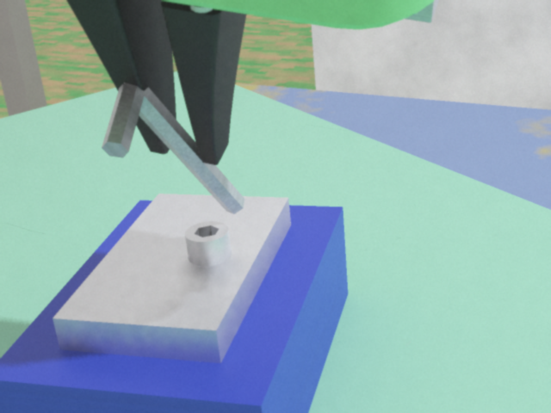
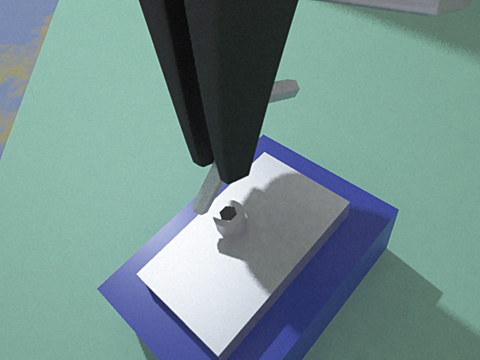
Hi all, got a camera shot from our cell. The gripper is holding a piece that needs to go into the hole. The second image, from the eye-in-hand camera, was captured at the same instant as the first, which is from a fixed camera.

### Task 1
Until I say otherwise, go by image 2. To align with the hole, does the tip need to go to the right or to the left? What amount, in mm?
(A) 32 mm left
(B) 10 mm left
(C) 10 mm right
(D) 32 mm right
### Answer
C
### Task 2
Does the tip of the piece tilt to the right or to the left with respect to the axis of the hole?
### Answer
Left
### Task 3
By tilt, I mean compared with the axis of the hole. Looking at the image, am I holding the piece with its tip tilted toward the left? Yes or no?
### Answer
Yes
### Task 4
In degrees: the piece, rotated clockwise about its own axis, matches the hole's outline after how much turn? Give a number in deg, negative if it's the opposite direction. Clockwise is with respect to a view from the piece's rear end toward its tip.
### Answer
-1
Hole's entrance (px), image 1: (206, 231)
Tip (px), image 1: (236, 205)
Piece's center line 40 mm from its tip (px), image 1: (160, 120)
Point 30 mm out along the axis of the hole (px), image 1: (193, 131)
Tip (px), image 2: (199, 209)
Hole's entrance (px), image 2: (228, 213)
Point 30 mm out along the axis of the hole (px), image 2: (212, 164)
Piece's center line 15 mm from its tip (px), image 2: (213, 182)
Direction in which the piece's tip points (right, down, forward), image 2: [-0.40, 0.69, 0.60]
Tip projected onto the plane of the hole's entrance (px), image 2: (202, 216)
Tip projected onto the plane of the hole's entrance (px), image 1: (238, 220)
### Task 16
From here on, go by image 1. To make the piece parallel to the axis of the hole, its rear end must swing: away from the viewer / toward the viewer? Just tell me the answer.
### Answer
Away
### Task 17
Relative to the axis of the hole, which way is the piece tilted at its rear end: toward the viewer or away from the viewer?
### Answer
Toward
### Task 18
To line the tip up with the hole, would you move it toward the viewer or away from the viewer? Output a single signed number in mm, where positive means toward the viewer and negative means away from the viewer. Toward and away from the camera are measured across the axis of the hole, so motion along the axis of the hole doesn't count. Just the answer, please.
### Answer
4
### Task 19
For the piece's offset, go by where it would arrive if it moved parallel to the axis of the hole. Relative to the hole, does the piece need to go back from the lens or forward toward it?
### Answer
Forward toward the lens, 4 mm.
